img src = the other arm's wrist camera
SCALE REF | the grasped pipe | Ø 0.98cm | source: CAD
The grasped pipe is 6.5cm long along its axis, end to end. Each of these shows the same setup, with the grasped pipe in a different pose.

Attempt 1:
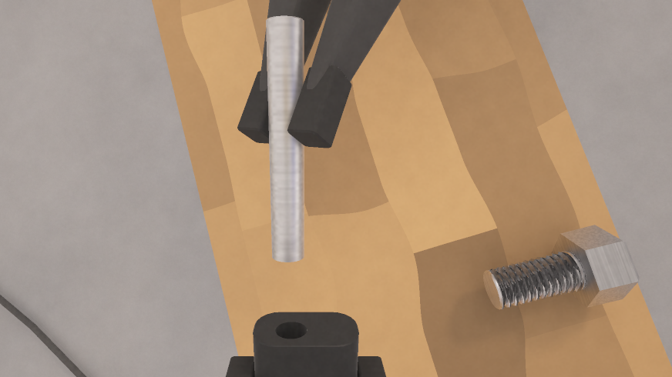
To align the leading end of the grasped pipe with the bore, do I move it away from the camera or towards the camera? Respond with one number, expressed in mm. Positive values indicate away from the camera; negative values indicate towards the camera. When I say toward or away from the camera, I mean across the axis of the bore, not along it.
3

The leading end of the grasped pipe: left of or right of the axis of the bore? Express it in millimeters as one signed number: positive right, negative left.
-1

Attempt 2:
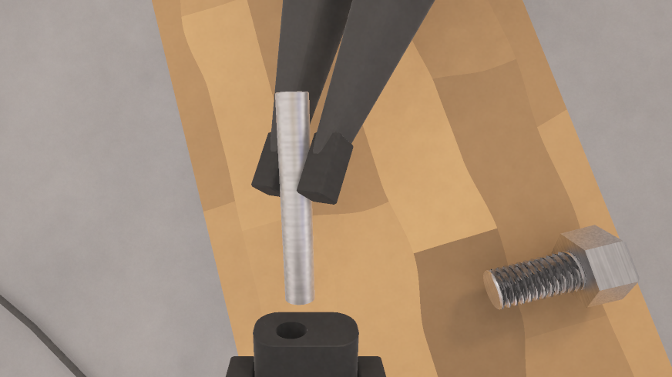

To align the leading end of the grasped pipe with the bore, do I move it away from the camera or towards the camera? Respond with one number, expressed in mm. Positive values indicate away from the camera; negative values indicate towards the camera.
-4

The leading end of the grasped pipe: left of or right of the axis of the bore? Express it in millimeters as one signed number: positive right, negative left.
3

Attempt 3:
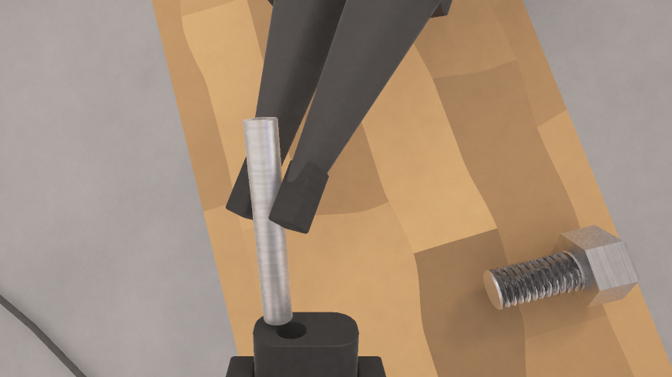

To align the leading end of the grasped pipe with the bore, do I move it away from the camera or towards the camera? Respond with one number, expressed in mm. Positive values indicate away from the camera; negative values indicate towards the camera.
-4

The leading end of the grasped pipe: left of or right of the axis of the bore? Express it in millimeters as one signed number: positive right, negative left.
-4

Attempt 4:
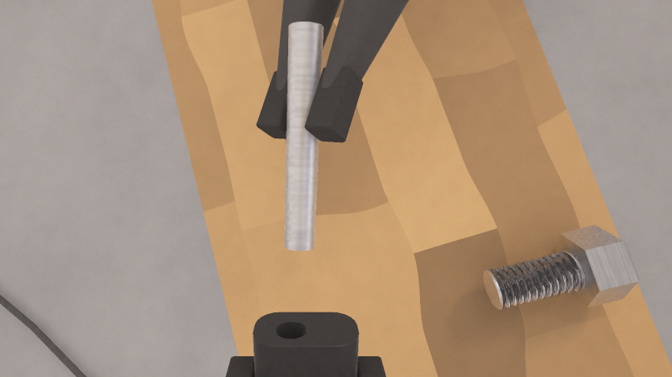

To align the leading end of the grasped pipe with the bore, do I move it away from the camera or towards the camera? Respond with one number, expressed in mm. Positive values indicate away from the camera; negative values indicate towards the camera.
-5

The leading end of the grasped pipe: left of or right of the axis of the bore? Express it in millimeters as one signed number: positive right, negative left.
3

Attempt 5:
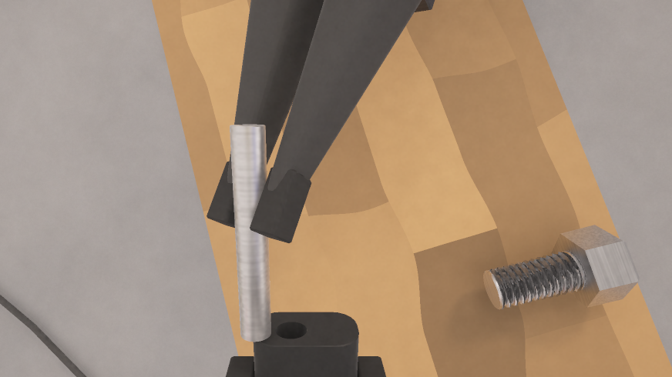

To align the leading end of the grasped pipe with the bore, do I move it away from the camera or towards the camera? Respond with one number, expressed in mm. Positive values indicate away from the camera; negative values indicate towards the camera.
2

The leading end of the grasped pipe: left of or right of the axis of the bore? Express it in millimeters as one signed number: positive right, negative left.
-11

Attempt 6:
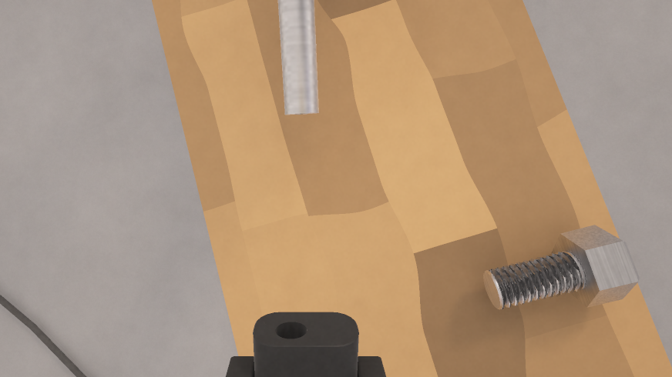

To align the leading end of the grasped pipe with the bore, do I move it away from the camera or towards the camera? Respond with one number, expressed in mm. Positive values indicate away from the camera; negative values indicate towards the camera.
-3

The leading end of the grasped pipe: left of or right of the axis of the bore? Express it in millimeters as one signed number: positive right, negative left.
4

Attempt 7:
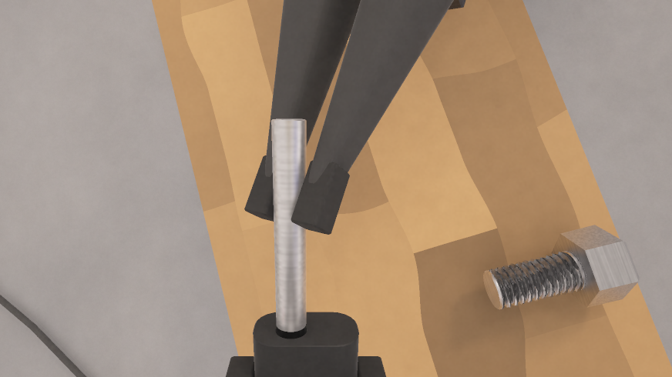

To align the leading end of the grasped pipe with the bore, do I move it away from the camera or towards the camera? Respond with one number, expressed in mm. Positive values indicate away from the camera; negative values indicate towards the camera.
0

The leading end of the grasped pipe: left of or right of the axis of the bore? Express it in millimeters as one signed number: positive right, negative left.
0

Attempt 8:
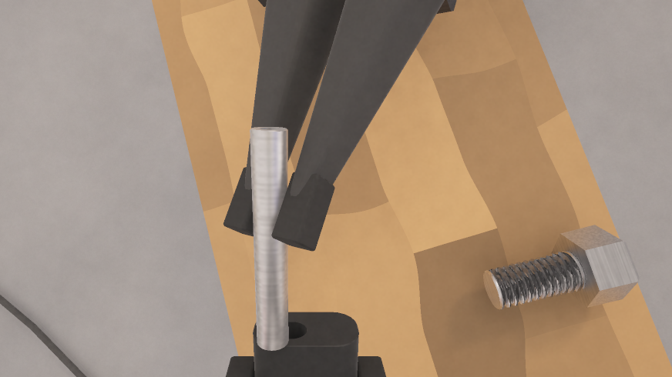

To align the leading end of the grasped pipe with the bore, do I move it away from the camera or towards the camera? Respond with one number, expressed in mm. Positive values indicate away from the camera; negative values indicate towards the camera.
6

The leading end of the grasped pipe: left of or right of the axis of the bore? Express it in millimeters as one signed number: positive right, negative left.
-6
